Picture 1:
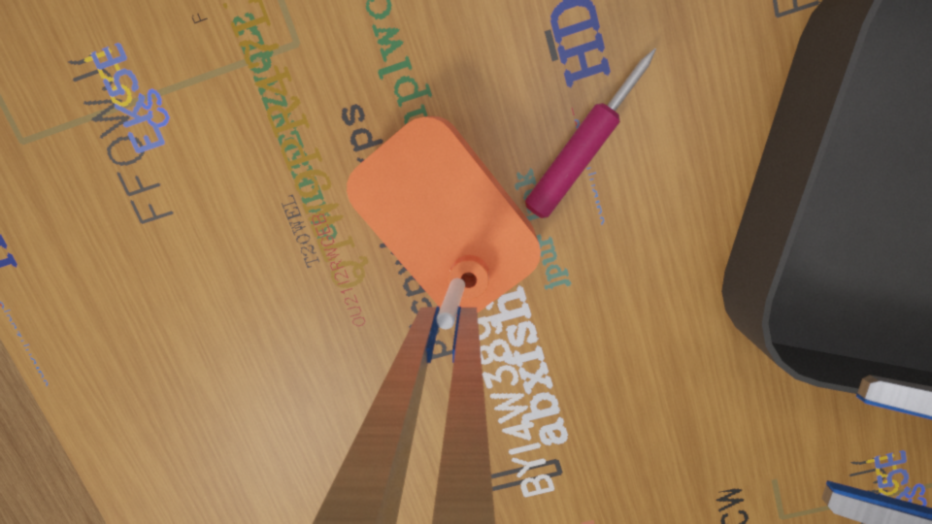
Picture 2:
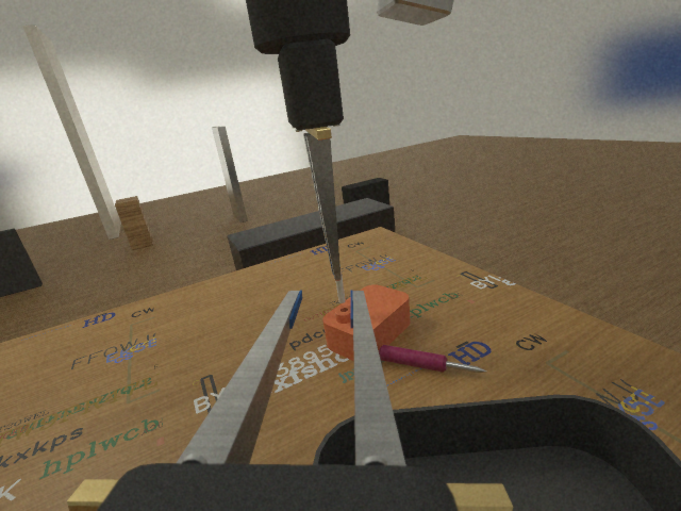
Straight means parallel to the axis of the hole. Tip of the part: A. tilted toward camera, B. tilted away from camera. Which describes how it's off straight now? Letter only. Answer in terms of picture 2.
A
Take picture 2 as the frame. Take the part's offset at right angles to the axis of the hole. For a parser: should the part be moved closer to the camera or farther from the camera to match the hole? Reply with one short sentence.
It should be moved closer to the camera.
